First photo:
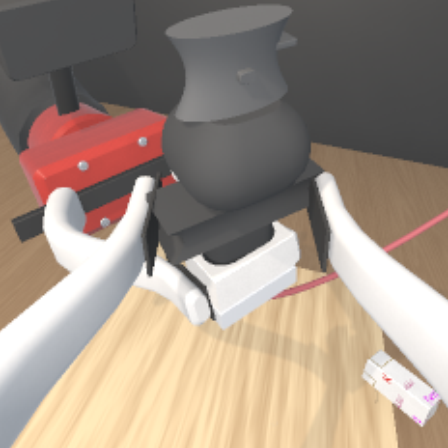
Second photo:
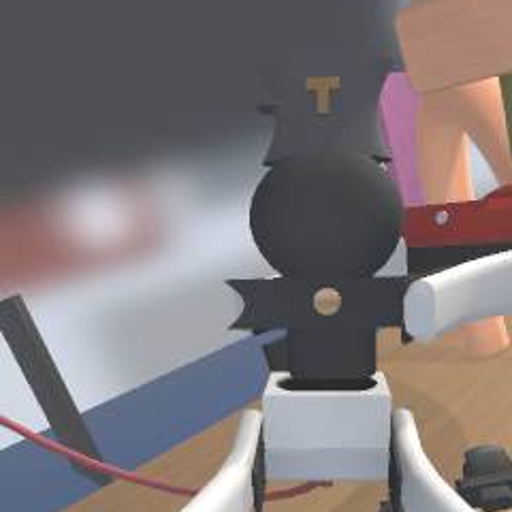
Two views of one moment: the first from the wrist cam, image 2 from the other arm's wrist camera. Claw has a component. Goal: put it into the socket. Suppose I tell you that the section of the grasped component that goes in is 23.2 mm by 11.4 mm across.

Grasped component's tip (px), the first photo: (238, 242)
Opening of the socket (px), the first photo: (238, 240)
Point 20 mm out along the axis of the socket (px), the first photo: (232, 191)
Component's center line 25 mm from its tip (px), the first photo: (236, 182)
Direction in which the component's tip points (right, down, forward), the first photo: [0.01, 0.79, 0.61]
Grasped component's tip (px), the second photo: (332, 374)
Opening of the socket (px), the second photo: (326, 382)
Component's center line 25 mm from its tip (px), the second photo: (330, 277)
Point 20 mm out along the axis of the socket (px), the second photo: (326, 305)
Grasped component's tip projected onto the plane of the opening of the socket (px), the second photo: (332, 380)
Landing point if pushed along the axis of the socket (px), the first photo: (238, 245)

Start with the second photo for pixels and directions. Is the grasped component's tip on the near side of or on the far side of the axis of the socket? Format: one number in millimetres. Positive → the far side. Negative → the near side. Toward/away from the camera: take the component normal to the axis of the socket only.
2.1

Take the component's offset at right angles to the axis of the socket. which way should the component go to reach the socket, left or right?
left

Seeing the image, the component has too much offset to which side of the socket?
The right

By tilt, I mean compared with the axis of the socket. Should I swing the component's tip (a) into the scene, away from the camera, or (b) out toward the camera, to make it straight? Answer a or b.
a

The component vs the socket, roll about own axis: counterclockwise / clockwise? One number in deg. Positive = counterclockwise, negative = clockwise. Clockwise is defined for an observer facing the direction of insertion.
-6

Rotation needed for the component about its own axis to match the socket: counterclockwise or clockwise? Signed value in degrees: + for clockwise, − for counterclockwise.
-6

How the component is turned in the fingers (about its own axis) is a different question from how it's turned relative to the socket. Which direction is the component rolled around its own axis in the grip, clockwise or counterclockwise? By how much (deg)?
Counterclockwise, 29°
